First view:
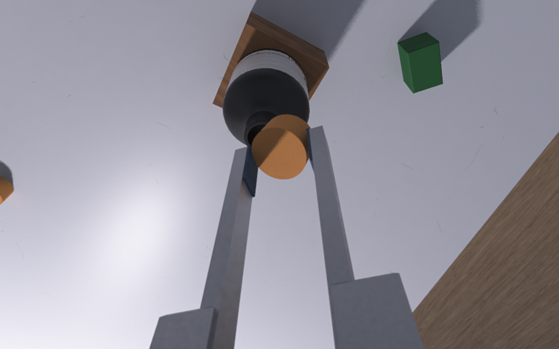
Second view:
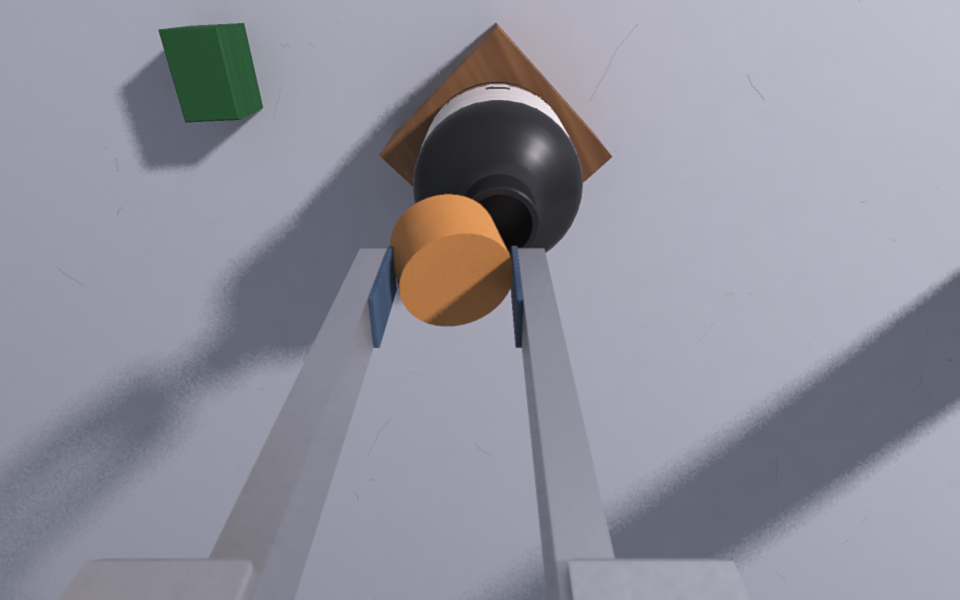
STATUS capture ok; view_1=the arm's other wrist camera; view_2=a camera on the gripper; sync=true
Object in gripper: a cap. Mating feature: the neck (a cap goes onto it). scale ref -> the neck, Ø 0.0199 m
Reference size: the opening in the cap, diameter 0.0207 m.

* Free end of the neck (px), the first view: (263, 138)
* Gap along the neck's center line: 8.3 mm
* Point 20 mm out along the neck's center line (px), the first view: (261, 161)
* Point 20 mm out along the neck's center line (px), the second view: (502, 260)
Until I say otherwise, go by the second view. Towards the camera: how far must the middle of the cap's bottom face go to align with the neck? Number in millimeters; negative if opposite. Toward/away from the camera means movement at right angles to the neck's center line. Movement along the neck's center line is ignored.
1.4
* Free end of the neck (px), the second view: (500, 225)
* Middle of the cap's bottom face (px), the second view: (443, 241)
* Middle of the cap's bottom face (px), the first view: (289, 139)
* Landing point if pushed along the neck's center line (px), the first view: (289, 130)
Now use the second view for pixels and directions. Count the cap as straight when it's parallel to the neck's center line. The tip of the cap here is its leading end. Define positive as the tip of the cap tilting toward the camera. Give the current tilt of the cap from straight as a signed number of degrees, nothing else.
11
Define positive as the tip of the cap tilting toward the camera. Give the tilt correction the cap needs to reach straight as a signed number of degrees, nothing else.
-11
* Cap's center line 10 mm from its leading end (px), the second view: (451, 265)
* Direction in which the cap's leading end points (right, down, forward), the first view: [0.31, -0.48, 0.82]
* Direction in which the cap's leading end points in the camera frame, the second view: [-0.25, -0.62, 0.75]
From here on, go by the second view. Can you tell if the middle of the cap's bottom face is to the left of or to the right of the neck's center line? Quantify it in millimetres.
Left, 13.5 mm
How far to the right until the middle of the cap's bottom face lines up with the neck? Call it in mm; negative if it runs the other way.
13.5
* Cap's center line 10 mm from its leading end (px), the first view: (282, 148)
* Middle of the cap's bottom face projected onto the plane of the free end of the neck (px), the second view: (445, 227)
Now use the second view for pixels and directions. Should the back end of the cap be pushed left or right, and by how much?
Left, 15°
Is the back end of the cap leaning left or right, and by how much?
Right, 15°
